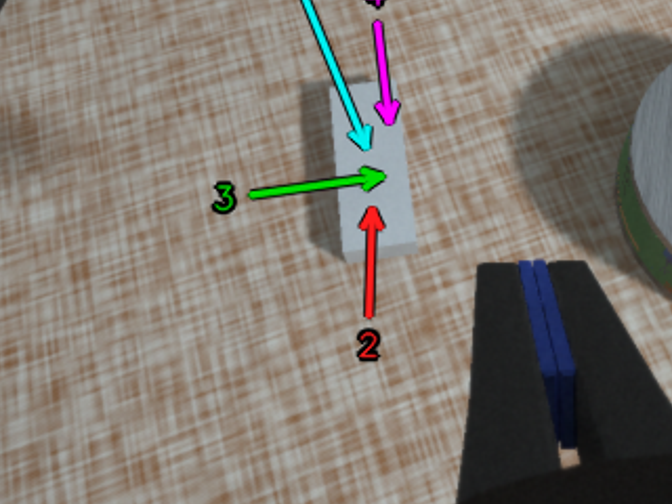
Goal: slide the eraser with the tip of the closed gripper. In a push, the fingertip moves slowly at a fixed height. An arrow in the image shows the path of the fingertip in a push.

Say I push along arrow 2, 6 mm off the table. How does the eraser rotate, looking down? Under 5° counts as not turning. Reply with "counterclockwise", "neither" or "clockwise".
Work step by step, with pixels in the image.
The push goes from (369, 315) to (372, 210).
In the image, it goes mostly up.
The center of mass is at (372, 167).
The push's line passes through the center of mass.
Pushing up, through the center of mass, slides it with almost no turn.
Answer: neither
